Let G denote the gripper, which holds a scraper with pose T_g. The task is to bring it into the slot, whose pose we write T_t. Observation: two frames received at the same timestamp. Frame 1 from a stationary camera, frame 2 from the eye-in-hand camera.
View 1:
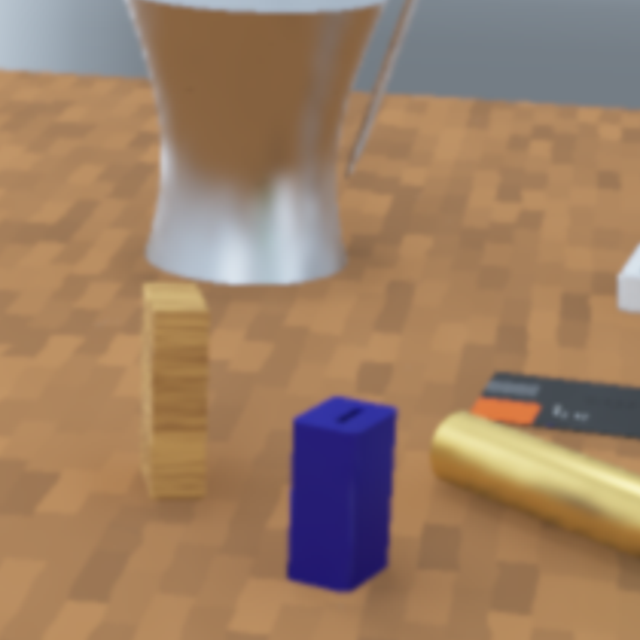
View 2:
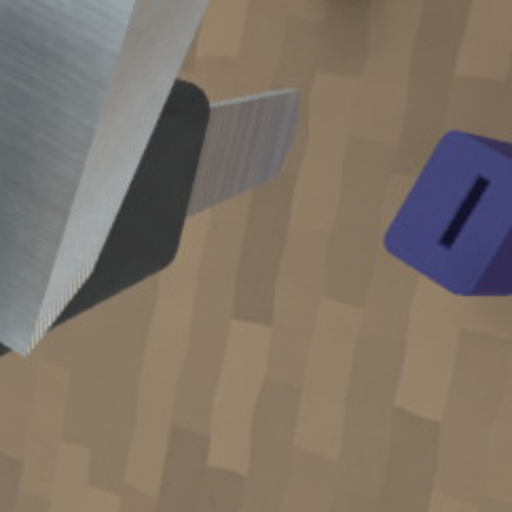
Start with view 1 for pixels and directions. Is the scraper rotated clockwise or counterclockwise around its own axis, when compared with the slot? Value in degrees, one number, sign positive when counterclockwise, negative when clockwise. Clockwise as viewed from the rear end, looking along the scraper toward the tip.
14.4
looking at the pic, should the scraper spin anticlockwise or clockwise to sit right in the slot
clockwise
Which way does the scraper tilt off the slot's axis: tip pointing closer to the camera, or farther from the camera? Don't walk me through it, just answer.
farther
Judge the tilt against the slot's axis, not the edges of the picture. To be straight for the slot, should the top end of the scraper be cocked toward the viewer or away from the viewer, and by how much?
Away from the viewer, 8.3°
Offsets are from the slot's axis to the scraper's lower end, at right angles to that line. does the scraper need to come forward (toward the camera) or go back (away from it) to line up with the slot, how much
forward, 9.9 mm
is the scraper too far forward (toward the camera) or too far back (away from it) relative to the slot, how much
too far back, 9.9 mm
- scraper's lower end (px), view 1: [346, 177]
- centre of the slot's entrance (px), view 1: [350, 414]
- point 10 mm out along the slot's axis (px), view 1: [352, 378]
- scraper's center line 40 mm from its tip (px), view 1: [399, 35]
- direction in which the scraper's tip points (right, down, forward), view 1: [-0.32, 0.80, 0.52]
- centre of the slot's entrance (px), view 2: [463, 212]
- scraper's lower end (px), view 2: [293, 129]
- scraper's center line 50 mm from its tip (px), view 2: [212, 155]
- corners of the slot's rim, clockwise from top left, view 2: [478, 175], [488, 181], [448, 248], [438, 241]
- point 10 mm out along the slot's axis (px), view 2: [442, 209]
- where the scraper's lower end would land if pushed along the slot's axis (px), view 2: [447, 158]
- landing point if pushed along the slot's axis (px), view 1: [335, 402]
